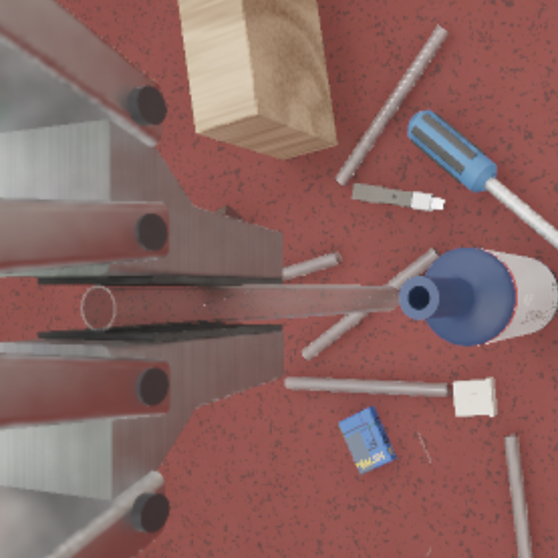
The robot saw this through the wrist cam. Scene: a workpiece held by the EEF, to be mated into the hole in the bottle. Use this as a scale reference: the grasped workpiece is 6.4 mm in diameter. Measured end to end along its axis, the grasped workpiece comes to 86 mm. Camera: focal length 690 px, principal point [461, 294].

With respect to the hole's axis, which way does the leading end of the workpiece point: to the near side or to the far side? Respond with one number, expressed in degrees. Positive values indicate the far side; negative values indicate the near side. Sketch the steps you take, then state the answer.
Leading end at [388, 298]
50 mm back along its center line: [264, 302]
If it were straight, that would be at [267, 300]
The difference has a component of 2.8 px to the far side
At about 4.55 px/mm, that's 2.8 / 4.55 = 0.6 mm
Its rear end leans asin(0.6 / 50) = 1° that way, so its leading end points to the near side
So: -1
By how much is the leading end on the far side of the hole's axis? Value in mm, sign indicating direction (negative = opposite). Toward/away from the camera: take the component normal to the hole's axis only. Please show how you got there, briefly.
Leading end at [388, 298], hole at [418, 297]
Gap along the axis ≈ 26.7 mm
Pushed straight in, it lands at [429, 297]
Its miss has a component of 11.0 px to the near side
Scale that way ≈ 3.18 px/mm
Offset = 11.0 / 3.18 = 3.5 mm
So: -3.5
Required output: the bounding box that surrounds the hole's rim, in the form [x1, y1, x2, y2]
[407, 285, 429, 309]
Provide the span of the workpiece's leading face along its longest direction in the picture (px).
25 px
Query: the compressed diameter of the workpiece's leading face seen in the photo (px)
22 px
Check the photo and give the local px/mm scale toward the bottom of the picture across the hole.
3.4
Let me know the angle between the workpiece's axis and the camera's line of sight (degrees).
27°
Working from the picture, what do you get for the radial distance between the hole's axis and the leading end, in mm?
3.5 mm
